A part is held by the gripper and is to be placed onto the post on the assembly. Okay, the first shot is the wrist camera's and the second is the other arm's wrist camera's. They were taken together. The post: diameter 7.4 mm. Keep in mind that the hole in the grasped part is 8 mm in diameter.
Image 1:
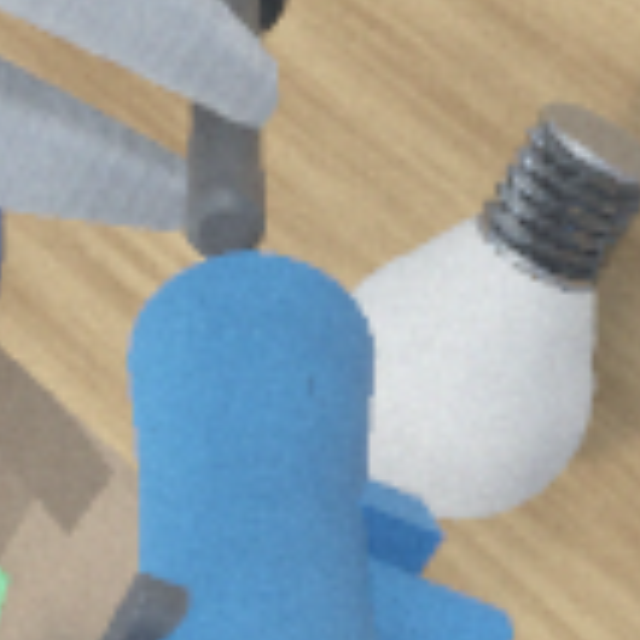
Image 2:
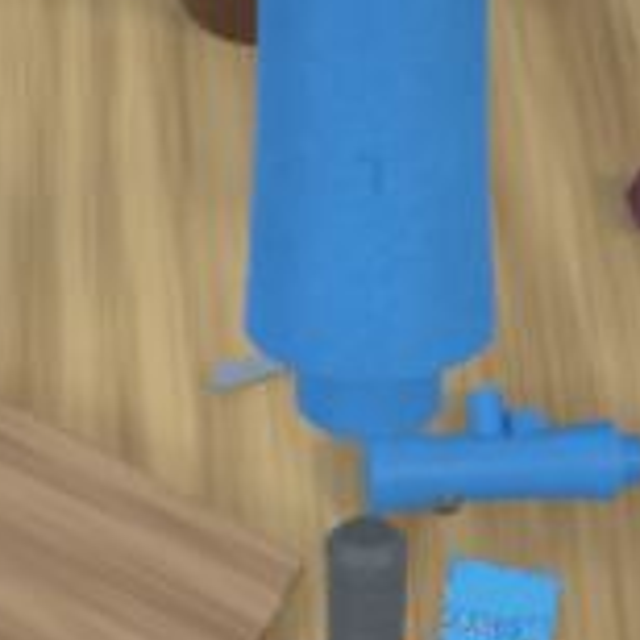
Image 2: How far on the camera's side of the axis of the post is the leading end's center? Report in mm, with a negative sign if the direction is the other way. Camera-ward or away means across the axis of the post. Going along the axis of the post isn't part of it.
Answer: -2.9
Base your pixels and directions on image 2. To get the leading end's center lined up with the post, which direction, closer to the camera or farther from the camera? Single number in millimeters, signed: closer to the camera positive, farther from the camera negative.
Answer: 2.9
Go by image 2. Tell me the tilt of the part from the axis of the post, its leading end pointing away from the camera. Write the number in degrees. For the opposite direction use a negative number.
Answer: 0
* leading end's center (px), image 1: (251, 312)
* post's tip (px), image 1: (224, 233)
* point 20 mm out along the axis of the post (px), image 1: (223, 346)
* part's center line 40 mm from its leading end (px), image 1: (254, 598)
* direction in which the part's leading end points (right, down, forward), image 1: [-0.01, -0.70, 0.72]
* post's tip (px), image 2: (366, 531)
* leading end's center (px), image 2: (369, 402)
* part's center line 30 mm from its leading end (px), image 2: (372, 63)
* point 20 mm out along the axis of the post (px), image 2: (367, 331)
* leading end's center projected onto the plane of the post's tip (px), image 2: (368, 512)
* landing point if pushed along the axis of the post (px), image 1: (250, 249)
